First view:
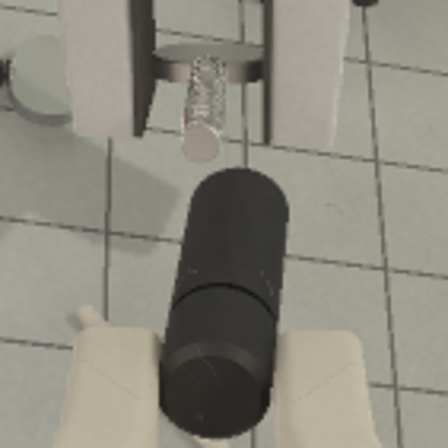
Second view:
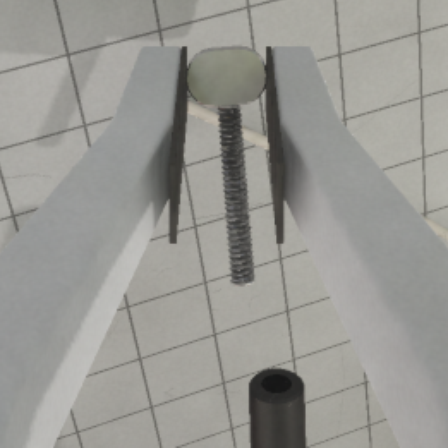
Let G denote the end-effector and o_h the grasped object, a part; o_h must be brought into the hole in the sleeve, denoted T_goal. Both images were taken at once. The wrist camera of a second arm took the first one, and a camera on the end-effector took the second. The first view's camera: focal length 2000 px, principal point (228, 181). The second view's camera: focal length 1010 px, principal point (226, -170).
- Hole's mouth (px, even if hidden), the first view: (239, 209)
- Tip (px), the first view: (200, 143)
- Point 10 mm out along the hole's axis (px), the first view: (246, 158)
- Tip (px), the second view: (243, 282)
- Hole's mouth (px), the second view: (276, 383)
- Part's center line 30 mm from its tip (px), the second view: (227, 86)
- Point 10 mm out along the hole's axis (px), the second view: (274, 321)
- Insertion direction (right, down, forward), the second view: [0.03, 1.00, 0.07]
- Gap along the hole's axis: 15.6 mm
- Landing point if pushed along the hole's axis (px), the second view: (245, 378)
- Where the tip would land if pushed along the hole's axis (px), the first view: (185, 222)

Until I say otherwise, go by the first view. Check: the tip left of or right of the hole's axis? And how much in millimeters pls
Left, 4.4 mm

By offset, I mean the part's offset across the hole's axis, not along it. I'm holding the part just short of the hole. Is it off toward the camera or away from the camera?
It's off away from the camera.

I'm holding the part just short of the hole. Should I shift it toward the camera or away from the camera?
I should shift it toward the camera.

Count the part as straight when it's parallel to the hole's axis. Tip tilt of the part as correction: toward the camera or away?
As correction, the tip should be tilted 10.3° away from the camera.
